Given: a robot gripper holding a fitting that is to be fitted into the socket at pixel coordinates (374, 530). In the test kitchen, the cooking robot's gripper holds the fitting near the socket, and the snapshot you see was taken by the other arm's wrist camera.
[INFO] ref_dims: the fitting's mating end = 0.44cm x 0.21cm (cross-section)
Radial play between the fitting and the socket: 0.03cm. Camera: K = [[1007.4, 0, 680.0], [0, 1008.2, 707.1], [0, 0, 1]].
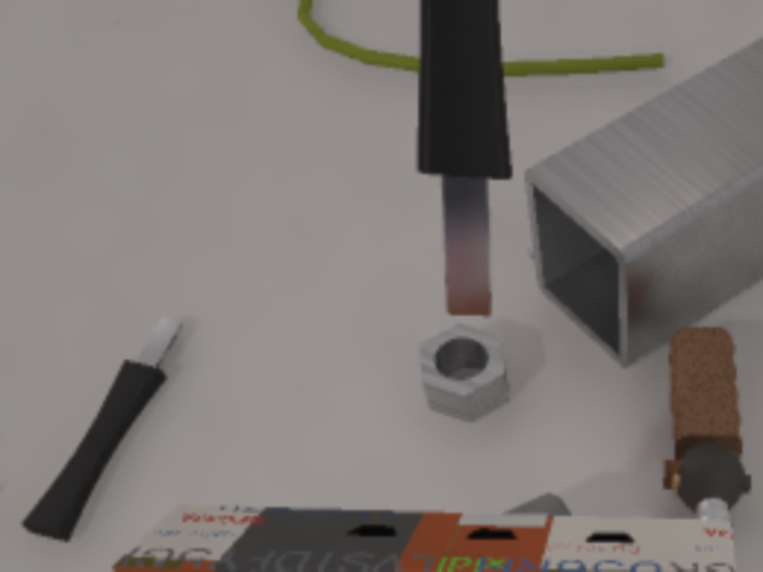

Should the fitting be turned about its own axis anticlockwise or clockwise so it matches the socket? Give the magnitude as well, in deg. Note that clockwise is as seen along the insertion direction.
Unclear from this view: somewhere between 19° clockwise and 12° anticlockwise. A closer look or another angle would help.

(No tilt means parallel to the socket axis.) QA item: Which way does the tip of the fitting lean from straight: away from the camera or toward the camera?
The tip leans 7° away from the camera.

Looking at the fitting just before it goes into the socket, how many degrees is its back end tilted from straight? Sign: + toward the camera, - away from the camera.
+7°

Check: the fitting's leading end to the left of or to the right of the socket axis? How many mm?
11.5 mm right

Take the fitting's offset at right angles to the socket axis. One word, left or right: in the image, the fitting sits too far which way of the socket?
right

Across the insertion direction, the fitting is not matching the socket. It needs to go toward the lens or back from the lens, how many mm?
Toward the lens, 13.0 mm.

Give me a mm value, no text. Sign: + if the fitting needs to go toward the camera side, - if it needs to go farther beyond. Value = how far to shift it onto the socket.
13.0

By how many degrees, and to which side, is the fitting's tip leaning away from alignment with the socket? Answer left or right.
2 degrees, left

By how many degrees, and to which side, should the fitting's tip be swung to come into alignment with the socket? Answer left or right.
2 degrees, right

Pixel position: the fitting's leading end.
(469, 312)

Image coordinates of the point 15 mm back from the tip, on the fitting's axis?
(464, 146)

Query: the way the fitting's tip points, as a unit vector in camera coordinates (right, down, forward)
[-0.10, 0.77, 0.63]

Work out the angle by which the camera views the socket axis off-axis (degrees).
67

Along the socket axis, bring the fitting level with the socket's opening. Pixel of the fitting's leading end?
(482, 476)

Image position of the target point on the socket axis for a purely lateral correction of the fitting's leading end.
(347, 348)
